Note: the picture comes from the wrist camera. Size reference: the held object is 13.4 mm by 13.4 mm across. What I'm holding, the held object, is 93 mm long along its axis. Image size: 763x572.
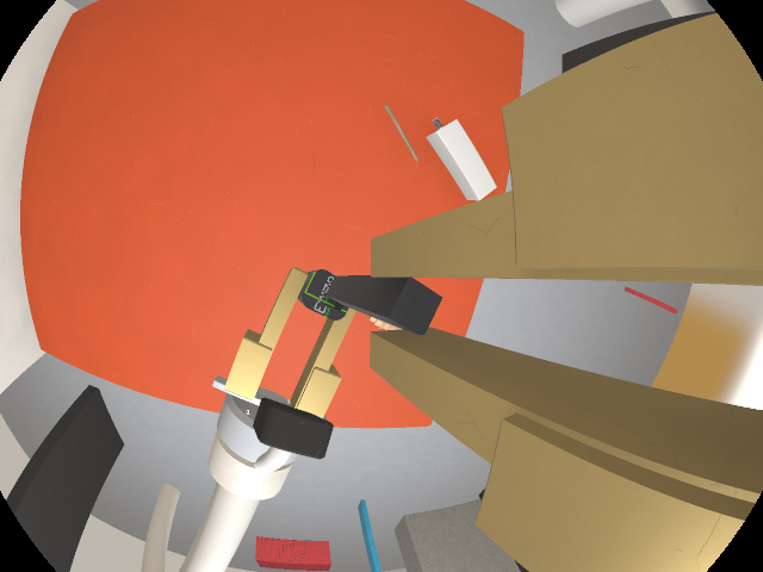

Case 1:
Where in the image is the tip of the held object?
(339, 290)

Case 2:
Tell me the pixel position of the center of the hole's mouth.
(335, 296)

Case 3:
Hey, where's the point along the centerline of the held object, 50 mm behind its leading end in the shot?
(367, 296)

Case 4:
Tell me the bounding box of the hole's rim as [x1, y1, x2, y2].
[319, 280, 350, 311]

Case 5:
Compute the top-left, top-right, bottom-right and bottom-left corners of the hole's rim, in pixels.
(329, 280), (350, 291), (340, 311), (319, 302)

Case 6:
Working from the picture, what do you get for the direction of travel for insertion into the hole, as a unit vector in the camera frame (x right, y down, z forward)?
[-0.38, -0.03, 0.92]

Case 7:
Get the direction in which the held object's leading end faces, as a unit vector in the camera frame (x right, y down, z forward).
[-0.38, -0.04, 0.92]

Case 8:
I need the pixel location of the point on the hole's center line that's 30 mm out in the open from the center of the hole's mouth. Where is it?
(347, 300)

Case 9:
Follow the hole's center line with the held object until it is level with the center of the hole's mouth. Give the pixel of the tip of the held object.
(338, 290)

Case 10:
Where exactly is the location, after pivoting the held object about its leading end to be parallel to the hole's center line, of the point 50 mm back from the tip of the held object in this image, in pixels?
(367, 296)

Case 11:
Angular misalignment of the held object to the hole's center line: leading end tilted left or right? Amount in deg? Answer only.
0°

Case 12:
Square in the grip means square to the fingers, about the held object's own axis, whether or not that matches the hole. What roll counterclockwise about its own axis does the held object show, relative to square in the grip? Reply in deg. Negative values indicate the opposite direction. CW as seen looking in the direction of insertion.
-29

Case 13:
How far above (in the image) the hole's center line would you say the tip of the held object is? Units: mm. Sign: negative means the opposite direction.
4

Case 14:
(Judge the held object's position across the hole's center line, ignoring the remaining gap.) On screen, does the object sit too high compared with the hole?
Yes

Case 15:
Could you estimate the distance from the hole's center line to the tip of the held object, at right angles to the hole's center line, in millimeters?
4 mm
